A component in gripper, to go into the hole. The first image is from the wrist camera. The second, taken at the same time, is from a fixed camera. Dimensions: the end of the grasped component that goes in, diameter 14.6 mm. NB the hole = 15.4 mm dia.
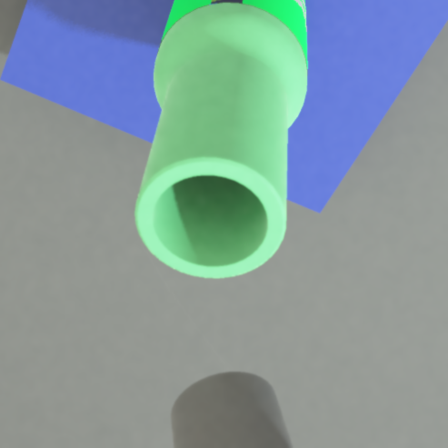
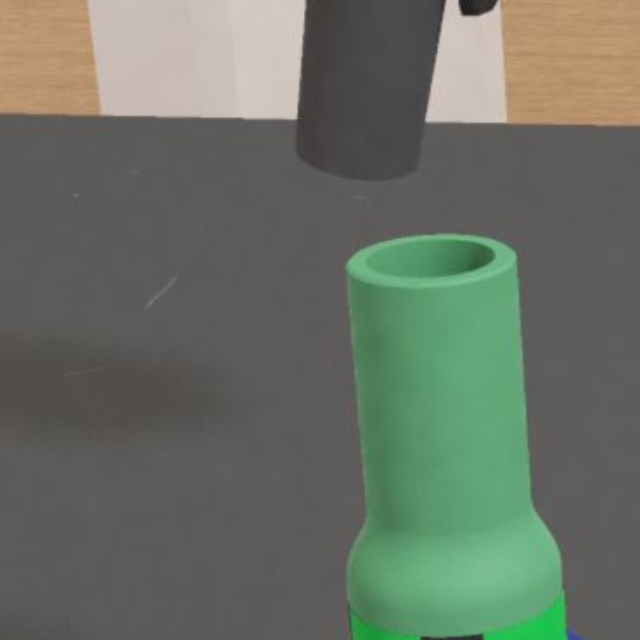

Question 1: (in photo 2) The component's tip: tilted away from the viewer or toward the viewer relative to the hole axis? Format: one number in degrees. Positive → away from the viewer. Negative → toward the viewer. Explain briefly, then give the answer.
If it were straight, the component would be seen about 75° from end-on
It's seen about 67° from end-on
Its tail end leans 75 - 67 = 8° toward the viewer, so its tip points away from the viewer
Answer: 8
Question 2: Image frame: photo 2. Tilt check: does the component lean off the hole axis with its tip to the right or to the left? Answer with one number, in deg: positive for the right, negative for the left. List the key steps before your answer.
Tip at (356, 155)
10 mm back along its center line: (367, 70)
If it were straight, that would be at (349, 65)
The difference has a component of 17.7 px to the right
At about 9.28 px/mm, that's 17.7 / 9.28 = 1.9 mm
Its tail end leans asin(1.9 / 10) = 11° that way, so its tip points to the left
Answer: -11
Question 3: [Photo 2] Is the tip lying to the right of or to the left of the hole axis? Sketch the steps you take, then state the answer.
Tip at (356, 155), hole at (431, 258)
Gap along the axis ≈ 17.0 mm
Pushed straight in, it lands at (369, 302)
Its miss has a component of 65.2 px to the left
Scale that way ≈ 8.71 px/mm
Offset = 65.2 / 8.71 = 7.5 mm
Answer: Left
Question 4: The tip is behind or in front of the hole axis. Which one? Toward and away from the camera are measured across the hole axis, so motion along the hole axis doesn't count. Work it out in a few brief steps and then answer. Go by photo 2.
Photo 2: tip at (356, 155), hole at (431, 258)
Photo 1: tip at (224, 409), hole at (210, 222)
Let g be the gap along the axis, d the offset away from photo 2's camera, and s the offset to the right in photo 2
s ≈ -7.5 mm
In photo 2 it looks 11.8 mm out along the axis: 0.96 g + 0.29 d = 11.8
In photo 1 it looks 23.3 mm out along the axis: 0.61 g - 0.58 d - 0.54 s = 23.3
Solving: g = 16.9 mm, d = -15.4 mm
Answer: In front
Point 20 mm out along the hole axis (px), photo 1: (195, 330)
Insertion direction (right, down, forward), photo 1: [0.00, -0.56, 0.83]
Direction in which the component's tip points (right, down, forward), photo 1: [-0.24, -0.55, 0.80]
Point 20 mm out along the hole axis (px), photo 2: (418, 92)
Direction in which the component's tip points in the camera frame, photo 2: [-0.18, 0.86, 0.48]
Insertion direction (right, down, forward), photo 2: [0.02, 0.92, 0.38]
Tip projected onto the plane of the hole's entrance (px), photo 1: (232, 315)
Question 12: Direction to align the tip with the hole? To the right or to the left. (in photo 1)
Left
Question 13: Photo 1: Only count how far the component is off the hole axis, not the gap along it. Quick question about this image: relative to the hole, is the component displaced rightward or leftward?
It's displaced rightward.
